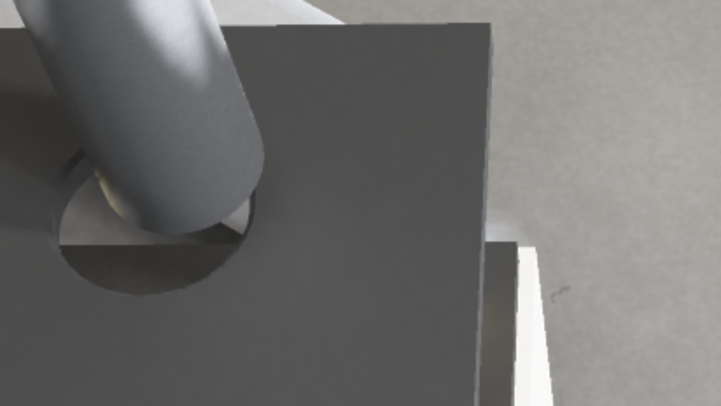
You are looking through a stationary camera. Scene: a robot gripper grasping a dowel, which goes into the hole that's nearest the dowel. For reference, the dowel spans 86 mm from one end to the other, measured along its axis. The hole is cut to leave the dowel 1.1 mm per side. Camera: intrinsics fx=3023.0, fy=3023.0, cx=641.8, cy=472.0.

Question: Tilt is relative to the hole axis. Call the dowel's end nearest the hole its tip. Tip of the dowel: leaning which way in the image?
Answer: Right

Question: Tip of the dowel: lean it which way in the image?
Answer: Left

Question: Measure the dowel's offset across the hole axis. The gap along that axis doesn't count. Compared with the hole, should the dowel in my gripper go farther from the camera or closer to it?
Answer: It should go closer to the camera.

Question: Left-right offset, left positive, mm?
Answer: -3 mm

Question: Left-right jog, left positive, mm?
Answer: 3 mm

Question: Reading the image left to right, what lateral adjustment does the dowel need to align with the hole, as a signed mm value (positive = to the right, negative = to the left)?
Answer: -3 mm
